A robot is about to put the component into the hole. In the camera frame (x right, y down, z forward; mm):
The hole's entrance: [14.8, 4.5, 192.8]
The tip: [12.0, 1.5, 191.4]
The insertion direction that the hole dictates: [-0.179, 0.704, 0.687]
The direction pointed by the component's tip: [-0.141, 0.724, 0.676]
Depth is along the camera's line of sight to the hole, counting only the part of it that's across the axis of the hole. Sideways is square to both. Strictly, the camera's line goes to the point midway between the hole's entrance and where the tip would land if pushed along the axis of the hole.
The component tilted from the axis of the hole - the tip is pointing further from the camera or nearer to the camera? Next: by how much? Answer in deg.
Nearer, 1 degree
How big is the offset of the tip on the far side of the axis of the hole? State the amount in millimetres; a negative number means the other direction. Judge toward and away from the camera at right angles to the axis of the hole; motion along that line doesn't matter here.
+0.2
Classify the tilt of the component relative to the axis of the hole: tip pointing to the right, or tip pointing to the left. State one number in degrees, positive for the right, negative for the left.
+3
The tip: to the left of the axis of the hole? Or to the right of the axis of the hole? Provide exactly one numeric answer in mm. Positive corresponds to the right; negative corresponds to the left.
-3.5
